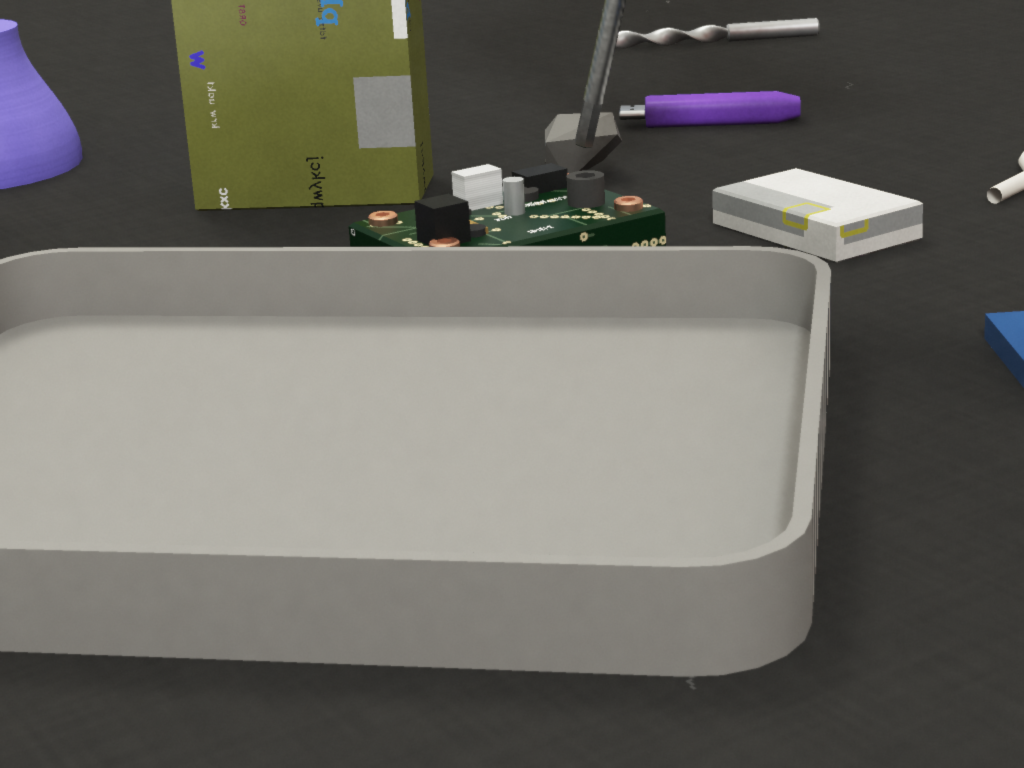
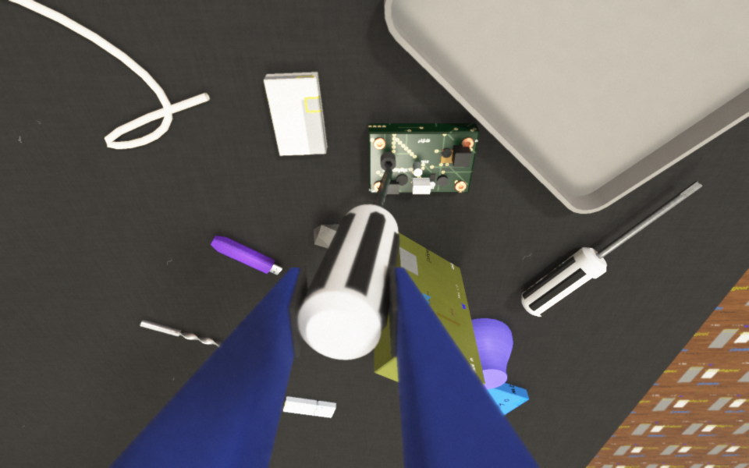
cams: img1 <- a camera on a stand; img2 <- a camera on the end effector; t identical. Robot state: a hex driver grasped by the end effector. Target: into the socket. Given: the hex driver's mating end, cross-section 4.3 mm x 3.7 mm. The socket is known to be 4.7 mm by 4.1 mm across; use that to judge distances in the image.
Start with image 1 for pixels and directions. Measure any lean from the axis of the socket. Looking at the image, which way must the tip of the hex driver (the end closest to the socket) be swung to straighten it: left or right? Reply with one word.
right

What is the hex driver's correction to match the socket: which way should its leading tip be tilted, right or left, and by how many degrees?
Right, 14 degrees

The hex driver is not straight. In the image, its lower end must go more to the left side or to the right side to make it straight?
right

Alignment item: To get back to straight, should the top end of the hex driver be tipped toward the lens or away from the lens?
The top end should be tipped 8° away from the lens.

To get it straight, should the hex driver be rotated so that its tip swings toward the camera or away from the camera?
Toward the camera
